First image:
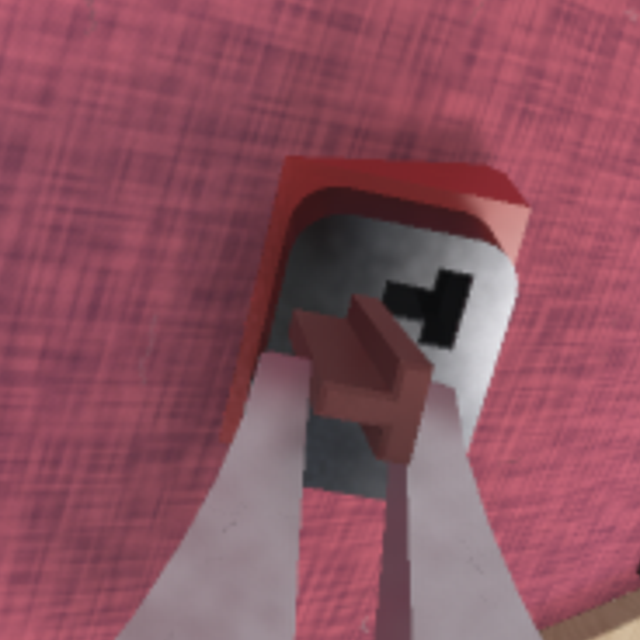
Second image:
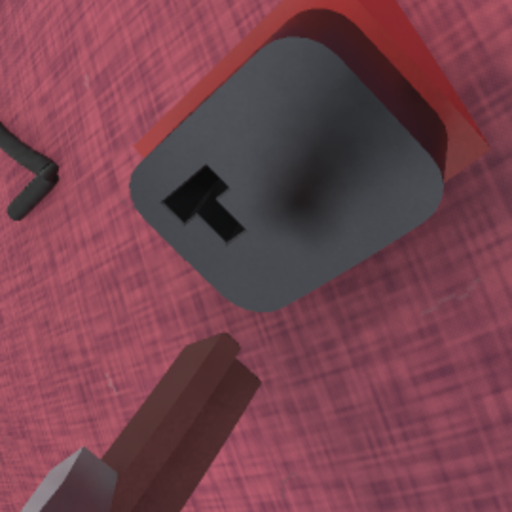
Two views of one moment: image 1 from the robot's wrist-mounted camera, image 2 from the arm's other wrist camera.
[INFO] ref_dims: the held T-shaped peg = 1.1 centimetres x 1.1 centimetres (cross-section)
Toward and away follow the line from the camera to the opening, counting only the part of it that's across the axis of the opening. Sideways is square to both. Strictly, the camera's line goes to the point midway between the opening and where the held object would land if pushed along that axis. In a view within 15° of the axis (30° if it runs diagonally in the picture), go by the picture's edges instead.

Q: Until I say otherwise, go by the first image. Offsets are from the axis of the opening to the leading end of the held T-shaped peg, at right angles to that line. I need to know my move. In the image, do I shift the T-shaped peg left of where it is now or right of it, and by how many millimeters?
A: Right of it, 14.0 mm

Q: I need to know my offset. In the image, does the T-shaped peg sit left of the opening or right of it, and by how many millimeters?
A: Left of it, 14.0 mm

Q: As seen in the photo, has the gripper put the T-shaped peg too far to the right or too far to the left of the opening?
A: It has put it too far to the left.

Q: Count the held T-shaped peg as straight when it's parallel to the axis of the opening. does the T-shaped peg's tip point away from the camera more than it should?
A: yes

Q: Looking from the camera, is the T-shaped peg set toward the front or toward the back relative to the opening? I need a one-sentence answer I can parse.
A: It is set toward the front.

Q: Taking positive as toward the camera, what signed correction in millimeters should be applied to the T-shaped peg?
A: -8.5 mm

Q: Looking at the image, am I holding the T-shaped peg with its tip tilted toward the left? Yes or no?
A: Yes

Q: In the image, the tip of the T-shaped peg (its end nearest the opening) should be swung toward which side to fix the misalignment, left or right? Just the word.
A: right
